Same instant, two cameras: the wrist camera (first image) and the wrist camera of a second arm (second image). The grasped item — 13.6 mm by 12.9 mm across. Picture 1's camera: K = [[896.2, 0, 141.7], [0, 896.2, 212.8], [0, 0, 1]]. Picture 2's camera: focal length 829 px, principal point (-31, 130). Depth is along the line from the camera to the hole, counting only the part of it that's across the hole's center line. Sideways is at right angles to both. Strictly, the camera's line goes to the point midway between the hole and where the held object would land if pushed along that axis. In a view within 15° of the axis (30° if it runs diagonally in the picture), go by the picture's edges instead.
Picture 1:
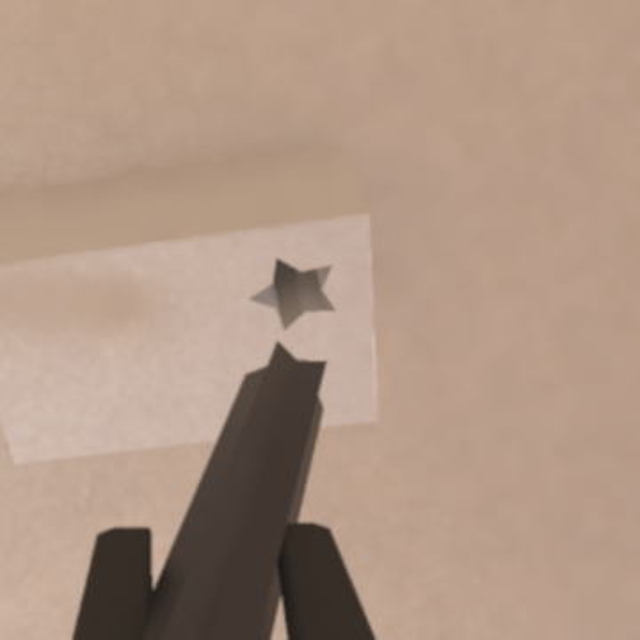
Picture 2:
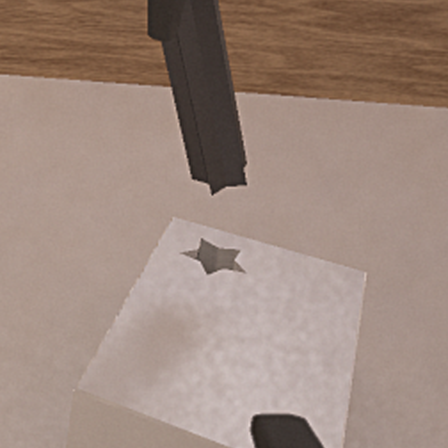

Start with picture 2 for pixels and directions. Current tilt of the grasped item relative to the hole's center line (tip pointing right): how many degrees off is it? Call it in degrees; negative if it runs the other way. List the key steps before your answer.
Tip at (222, 176)
30 mm back along its center line: (201, 72)
If it were straight, that would be at (246, 60)
The difference has a component of 41.5 px left
At about 4.67 px/mm, that's 41.5 / 4.67 = 8.9 mm
Its rear end leans asin(8.9 / 30) = 17° that way, so its tip points right
So: 17
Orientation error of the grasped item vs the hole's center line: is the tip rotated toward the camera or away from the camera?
Away
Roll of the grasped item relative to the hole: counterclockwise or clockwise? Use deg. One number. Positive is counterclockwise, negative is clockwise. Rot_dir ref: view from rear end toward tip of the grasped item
-7
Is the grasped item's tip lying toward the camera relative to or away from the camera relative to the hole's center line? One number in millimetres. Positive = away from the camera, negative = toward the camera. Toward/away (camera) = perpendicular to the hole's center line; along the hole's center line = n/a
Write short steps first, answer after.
Picture 2: tip at (222, 176), hole at (215, 257)
Picture 1: tip at (289, 380), hole at (295, 293)
Let g be the gap along the axis, d the offset away from picture 2's camera, and s the offset to the right in picture 2
s ≈ -2.4 mm
In picture 2 it looks 19.1 mm out along the axis: 0.84 g + 0.54 d = 19.1
In picture 1 it looks -4.2 mm across the axis (right is positive): 1.0 d - 0.01 s = -4.2
Solving: g = 25.5 mm, d = -4.2 mm
So: -4.2
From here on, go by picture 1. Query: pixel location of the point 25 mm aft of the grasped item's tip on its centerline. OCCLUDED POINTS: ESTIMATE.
(262, 463)
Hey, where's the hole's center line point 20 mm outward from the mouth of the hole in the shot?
(312, 363)
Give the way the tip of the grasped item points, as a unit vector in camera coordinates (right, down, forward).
[0.30, -0.28, 0.91]
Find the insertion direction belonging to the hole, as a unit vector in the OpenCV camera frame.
[0.00, -0.51, 0.86]
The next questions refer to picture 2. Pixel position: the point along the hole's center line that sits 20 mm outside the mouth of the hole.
(229, 190)
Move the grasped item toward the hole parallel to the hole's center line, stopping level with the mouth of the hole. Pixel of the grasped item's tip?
(203, 263)
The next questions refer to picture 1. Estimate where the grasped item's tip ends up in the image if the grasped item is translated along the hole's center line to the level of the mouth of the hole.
(270, 288)
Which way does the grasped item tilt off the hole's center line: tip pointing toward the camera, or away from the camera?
Away
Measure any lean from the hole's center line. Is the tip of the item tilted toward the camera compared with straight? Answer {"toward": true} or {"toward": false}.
{"toward": false}
